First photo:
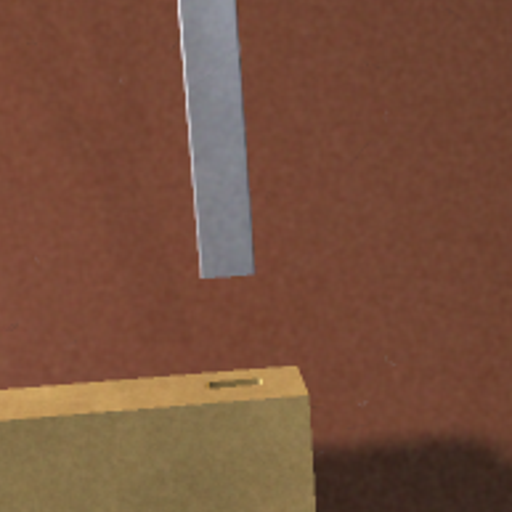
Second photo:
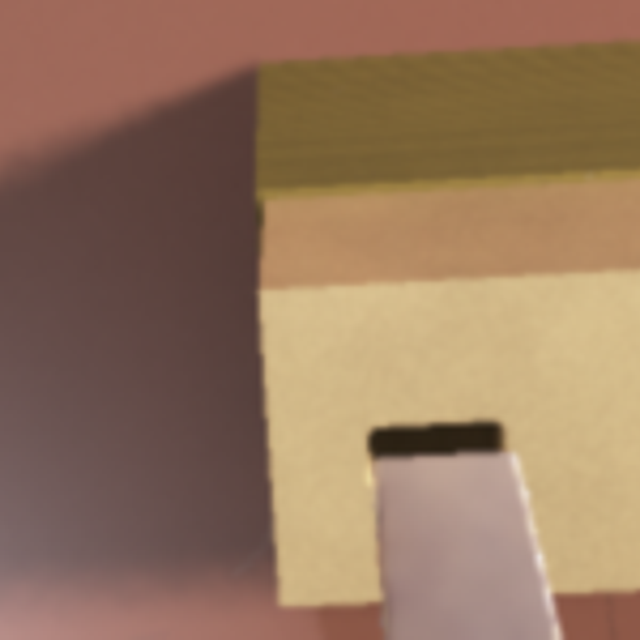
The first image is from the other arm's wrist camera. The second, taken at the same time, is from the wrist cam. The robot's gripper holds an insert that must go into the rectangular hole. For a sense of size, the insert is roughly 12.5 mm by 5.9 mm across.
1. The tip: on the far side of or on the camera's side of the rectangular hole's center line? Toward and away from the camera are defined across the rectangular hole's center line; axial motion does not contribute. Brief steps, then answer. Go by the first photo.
The first photo: tip at [227, 274], rectangular hole at [234, 383]
The second photo: tip at [446, 490], rectangular hole at [437, 458]
Let g be the gap along the axis, d the offset away from the first photo's camera, and s the offset to the right in the first photo
s ≈ 0.5 mm
In the first photo it looks 24.5 mm out along the axis: 0.97 g + 0.23 d = 24.5
In the second photo it looks 2.6 mm out along the axis: 0.37 g + 0.92 d - 0.1 s = 2.6
Solving: g = 27.2 mm, d = -8.0 mm
=> camera's side

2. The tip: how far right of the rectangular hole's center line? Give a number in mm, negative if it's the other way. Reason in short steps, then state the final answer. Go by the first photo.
Tip at [227, 274], rectangular hole at [234, 383]
Gap along the axis ≈ 27.1 mm
Pushed straight in, it lands at [236, 391]
Its miss has a component of 2.1 px right
Scale that way ≈ 4.24 px/mm
Offset = 2.1 / 4.24 = 0.5 mm
=> 0.5
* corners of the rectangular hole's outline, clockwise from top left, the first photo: [205, 382], [261, 377], [263, 384], [206, 389]
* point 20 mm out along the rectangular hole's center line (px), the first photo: [227, 300]
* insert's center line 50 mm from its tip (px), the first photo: [210, 41]
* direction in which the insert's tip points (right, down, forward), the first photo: [0.08, 0.95, 0.30]
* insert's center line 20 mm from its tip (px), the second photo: [463, 597]
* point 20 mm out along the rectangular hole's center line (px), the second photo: [451, 547]
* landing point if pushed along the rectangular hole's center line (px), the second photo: [428, 377]
